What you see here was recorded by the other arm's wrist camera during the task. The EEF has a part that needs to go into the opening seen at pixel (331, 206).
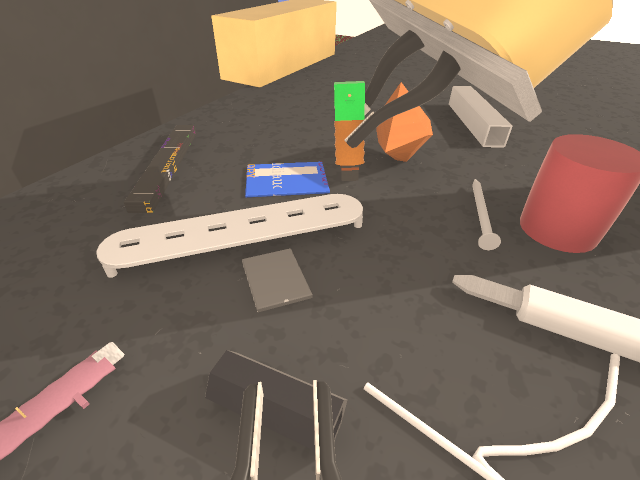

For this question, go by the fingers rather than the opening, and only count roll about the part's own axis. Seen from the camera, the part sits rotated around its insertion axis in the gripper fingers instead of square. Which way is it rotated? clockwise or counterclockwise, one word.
clockwise

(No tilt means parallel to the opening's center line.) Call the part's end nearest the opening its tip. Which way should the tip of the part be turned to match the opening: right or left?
Left

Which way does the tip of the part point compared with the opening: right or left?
Right

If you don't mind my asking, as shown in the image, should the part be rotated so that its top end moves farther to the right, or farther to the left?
Its top end should move 4° farther to the right.

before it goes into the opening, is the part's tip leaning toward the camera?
yes

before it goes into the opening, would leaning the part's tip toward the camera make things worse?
yes

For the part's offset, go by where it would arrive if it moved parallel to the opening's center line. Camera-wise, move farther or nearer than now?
Farther

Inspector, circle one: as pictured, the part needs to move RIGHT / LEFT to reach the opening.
Left

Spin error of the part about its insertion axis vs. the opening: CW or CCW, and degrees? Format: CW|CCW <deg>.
CW 20

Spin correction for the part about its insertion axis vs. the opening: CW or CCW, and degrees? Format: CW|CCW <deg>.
CCW 20

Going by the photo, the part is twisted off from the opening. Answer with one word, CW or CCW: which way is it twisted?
CW
